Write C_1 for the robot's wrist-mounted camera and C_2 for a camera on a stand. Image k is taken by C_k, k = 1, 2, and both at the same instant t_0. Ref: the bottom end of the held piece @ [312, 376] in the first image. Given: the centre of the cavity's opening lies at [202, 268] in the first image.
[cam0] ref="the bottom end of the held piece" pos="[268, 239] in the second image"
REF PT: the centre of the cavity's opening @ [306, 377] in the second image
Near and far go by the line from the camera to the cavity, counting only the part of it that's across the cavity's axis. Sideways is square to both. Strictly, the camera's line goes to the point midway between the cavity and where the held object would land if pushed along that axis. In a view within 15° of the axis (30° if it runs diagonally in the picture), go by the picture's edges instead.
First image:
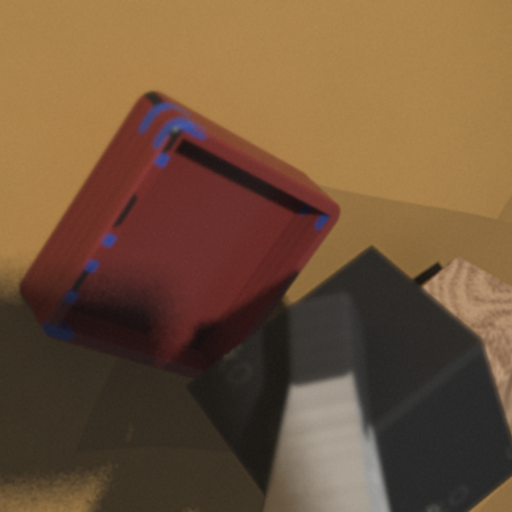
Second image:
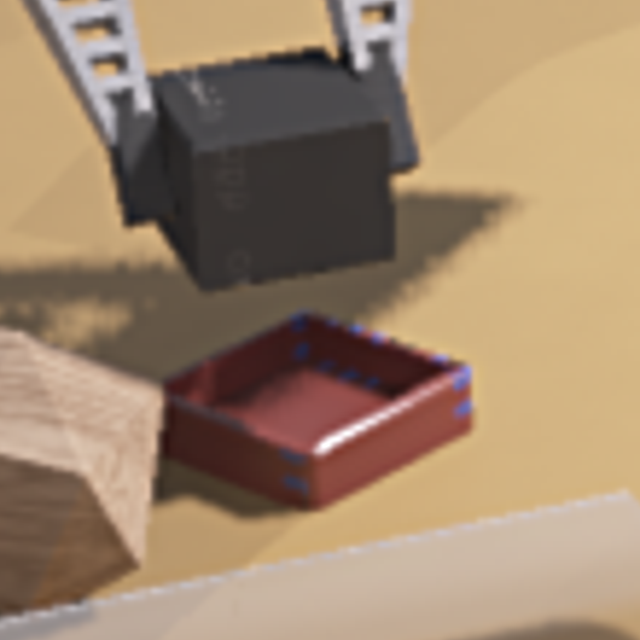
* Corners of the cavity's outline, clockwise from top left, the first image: [183, 137], [332, 216], [217, 375], [57, 327]
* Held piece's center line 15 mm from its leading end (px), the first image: [377, 444]
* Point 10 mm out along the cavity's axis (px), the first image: [235, 307]
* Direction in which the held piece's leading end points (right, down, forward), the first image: [-0.55, -0.56, 0.62]
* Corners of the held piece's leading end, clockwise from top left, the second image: [151, 218], [329, 188], [389, 261], [204, 294]
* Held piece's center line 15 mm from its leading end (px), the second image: [263, 145]
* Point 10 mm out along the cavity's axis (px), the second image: [300, 316]
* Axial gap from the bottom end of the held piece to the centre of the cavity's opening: 24 mm
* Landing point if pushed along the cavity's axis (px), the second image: [282, 390]
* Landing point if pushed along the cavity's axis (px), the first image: [227, 277]
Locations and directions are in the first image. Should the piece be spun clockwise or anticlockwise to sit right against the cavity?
anticlockwise
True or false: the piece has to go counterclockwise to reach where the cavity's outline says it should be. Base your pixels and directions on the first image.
True.
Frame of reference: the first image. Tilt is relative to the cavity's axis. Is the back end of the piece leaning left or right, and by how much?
Right, 2°
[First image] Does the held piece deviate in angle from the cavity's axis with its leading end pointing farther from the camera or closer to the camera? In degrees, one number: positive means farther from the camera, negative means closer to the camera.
1
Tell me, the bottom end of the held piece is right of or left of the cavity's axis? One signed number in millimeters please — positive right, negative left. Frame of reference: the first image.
2
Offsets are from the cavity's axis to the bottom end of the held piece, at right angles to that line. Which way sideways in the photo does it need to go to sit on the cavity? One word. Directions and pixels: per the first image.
left
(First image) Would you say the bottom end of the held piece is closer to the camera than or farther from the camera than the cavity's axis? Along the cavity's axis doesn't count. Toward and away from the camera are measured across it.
Farther
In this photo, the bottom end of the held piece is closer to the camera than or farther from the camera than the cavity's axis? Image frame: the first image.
Farther
